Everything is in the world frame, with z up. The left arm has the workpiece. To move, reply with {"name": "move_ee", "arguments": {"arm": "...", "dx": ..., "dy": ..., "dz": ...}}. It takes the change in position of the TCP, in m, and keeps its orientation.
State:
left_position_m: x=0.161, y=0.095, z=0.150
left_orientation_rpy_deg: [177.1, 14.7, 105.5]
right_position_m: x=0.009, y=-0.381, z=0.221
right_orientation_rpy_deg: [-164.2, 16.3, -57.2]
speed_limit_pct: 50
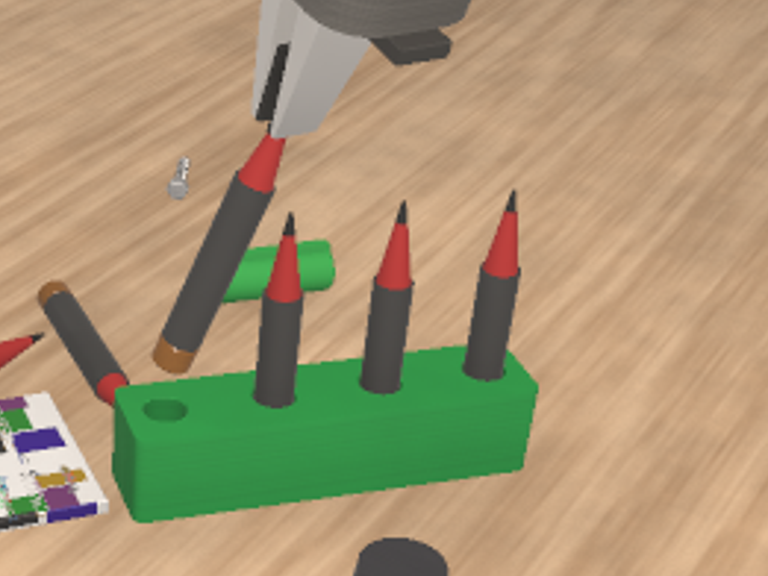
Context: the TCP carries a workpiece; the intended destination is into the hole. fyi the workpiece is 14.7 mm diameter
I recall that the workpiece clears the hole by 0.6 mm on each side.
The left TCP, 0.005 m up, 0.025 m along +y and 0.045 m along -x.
{"name": "move_ee", "arguments": {"arm": "left", "dx": -0.045, "dy": 0.025, "dz": 0.005}}
